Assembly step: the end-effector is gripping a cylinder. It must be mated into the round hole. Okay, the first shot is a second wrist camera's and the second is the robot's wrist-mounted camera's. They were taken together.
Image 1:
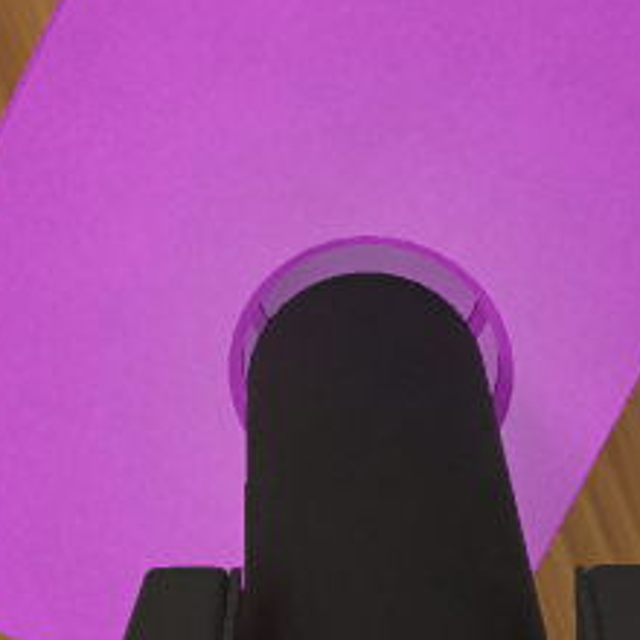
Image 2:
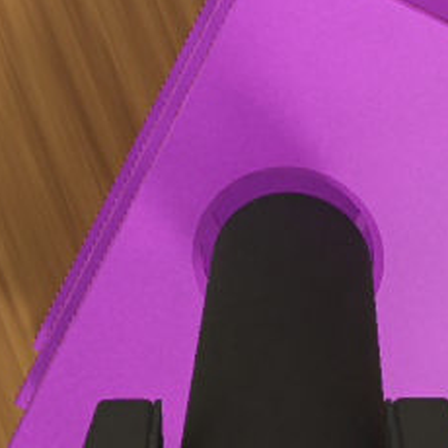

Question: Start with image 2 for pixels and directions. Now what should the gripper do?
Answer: Swing the cylinder's rear end 2 degrees right, pivoting on its leading end. Then guide it straight in.
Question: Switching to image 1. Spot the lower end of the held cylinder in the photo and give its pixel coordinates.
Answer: [366, 386]
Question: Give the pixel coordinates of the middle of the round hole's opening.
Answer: [370, 372]
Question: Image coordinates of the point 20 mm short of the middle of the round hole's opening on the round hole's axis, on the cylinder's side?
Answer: [374, 502]
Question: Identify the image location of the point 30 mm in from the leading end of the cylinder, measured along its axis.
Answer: [388, 603]
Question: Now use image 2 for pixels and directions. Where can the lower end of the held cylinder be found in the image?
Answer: [291, 268]
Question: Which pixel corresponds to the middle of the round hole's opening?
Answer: [287, 258]
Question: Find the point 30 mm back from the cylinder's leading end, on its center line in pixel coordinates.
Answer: [285, 411]
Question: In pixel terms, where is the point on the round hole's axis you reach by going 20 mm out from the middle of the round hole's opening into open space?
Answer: [290, 344]
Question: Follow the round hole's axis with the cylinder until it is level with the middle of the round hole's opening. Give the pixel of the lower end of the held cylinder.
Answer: [290, 258]
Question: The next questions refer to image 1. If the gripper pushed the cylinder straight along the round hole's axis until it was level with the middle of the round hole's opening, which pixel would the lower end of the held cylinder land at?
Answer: [366, 371]
